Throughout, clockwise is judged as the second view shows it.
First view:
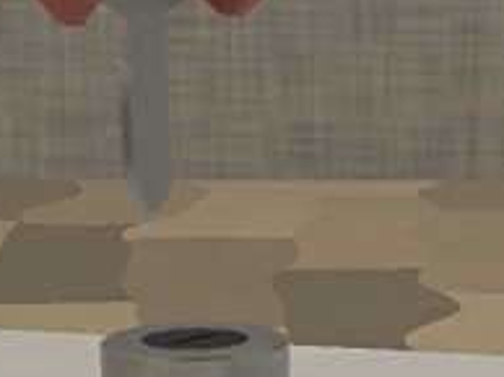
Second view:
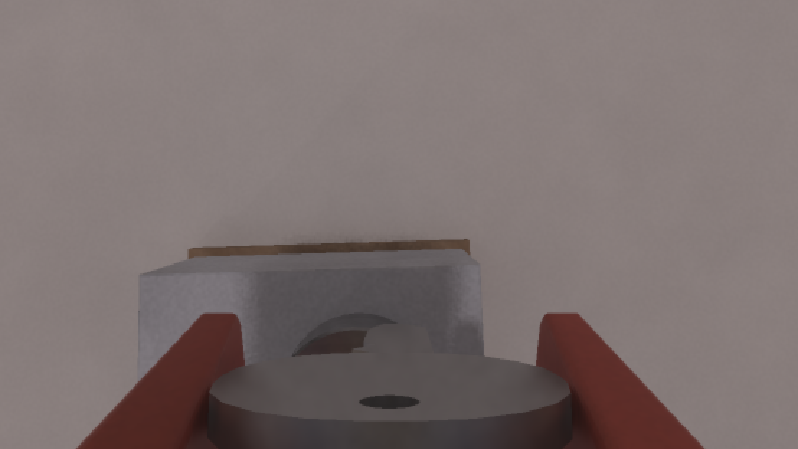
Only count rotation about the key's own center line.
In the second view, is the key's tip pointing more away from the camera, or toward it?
Away
